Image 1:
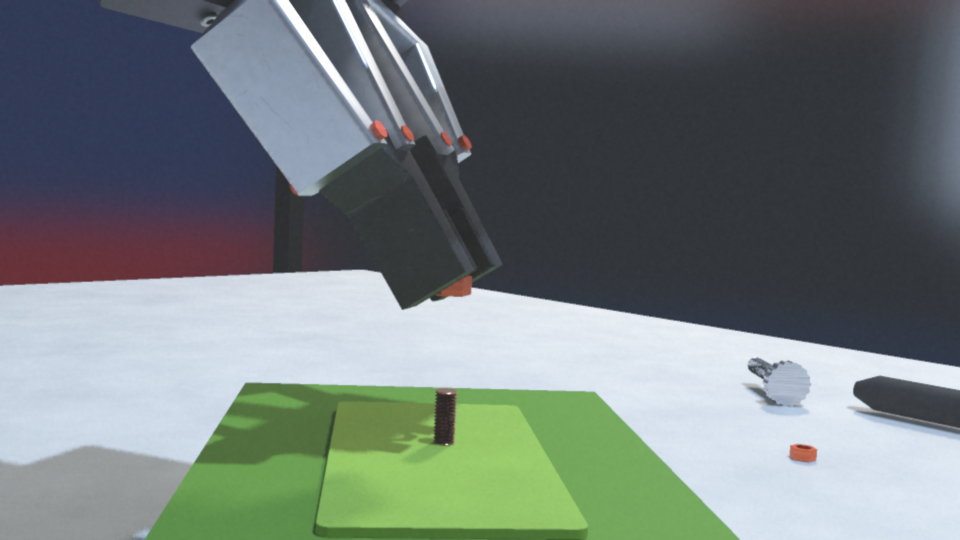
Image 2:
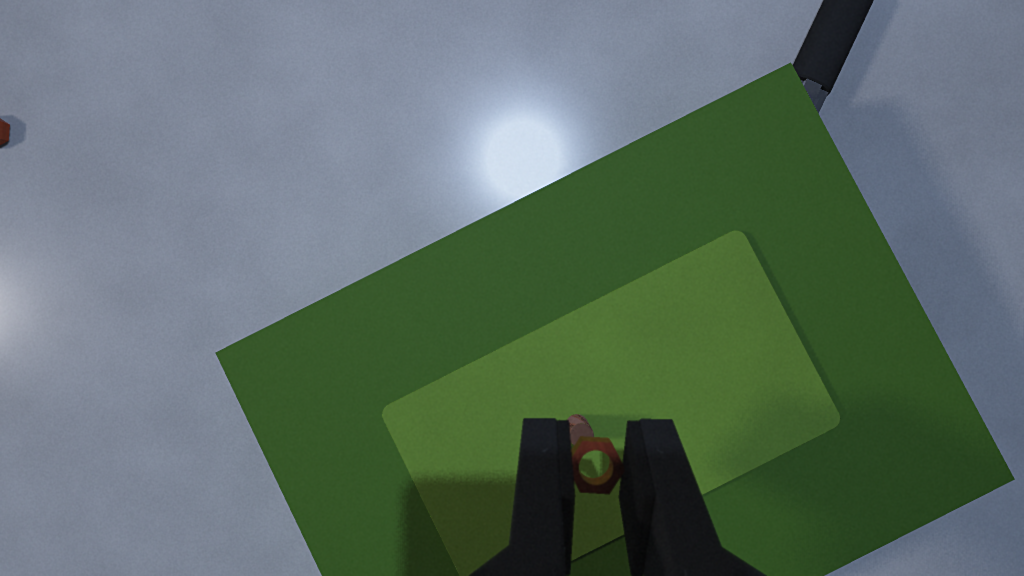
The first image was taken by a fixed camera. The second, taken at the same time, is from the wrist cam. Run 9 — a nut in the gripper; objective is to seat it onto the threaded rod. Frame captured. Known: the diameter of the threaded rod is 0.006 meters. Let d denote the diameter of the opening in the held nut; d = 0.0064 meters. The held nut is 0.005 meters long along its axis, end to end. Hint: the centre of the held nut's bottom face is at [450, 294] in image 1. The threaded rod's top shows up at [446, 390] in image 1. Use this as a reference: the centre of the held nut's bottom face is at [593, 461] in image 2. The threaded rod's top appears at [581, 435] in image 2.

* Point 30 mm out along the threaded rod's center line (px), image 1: [451, 279]
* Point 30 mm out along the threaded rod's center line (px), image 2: [595, 465]
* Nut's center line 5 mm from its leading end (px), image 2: [595, 467]
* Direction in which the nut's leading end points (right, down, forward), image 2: [0.02, 0.04, 1.00]
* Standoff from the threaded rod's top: 25.9 mm
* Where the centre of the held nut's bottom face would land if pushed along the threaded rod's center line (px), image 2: [581, 436]
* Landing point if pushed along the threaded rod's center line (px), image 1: [445, 390]
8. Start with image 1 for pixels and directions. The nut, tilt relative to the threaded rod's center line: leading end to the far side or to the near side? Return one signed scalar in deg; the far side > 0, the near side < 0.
-0.1
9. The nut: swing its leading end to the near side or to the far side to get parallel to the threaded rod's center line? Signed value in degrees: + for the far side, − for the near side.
0.1
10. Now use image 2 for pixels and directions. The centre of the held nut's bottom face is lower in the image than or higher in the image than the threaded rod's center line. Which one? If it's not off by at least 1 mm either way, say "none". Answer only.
none
